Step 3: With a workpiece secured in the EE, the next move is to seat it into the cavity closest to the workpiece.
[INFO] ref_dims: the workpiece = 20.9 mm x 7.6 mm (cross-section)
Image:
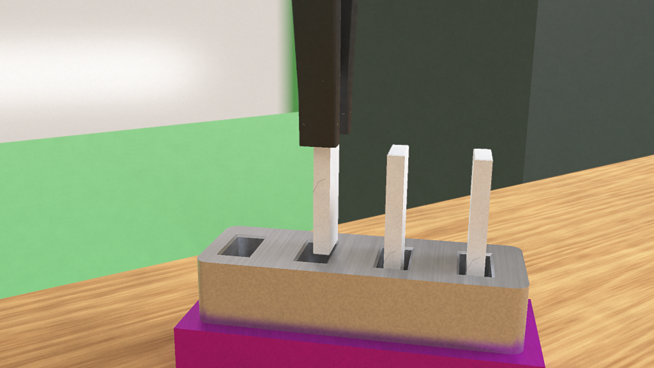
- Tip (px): (325, 247)
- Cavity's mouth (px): (316, 250)
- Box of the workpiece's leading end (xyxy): [314, 239, 336, 255]
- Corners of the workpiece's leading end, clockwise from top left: (323, 239), (336, 240), (328, 255), (314, 254)
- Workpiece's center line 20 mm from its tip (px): (326, 206)
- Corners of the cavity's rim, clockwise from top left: (308, 240), (336, 242), (325, 262), (295, 260)
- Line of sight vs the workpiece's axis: 69.4°
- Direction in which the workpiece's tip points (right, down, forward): [-0.01, 0.97, 0.26]
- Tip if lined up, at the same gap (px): (316, 248)
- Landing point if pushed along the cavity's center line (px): (325, 249)
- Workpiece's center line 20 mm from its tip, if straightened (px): (326, 206)

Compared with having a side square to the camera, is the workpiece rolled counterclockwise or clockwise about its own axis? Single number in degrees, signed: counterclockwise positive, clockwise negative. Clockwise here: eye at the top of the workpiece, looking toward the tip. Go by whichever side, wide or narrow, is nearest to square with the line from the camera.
-11.4

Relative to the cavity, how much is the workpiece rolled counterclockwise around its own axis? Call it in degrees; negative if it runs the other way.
-0.5
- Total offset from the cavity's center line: 4.4 mm
